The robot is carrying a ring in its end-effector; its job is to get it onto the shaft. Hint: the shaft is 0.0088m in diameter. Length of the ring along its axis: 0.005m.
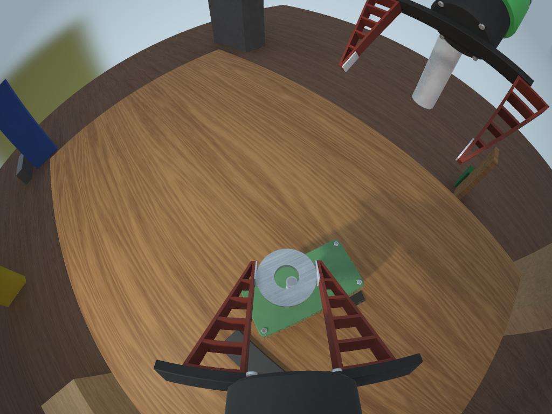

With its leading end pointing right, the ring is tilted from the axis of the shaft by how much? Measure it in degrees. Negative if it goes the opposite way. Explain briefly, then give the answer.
Leading end at (286, 278)
10 mm back along its center line: (286, 275)
If it were straight, that would be at (286, 274)
The difference has a component of 0.2 px left
At about 1.48 px/mm, that's 0.2 / 1.48 = 0.1 mm
Its tail end leans asin(0.1 / 10) = 1° that way, so its leading end points right
=> +1
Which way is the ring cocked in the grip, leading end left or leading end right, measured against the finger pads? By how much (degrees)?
Unclear from this view: probably between 18° left and 13° right. I'd look again from closer, or from another side.
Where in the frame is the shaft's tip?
(291, 281)
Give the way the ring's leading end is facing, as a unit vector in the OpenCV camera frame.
[0.05, 0.53, 0.85]
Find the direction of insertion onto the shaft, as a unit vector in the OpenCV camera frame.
[0.04, 0.53, 0.85]
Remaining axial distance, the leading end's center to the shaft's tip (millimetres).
Hard to tell when looking along the axis: about 0 to 16 mm. A look from the side would settle it.
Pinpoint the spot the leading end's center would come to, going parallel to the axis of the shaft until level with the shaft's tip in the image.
(286, 281)
